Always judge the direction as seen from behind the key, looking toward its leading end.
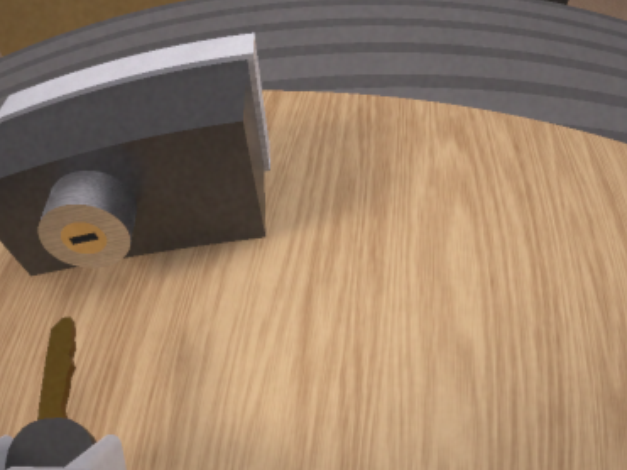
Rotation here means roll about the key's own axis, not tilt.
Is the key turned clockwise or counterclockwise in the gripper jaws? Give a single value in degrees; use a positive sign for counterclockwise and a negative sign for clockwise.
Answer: 0
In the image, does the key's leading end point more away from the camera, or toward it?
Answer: Away
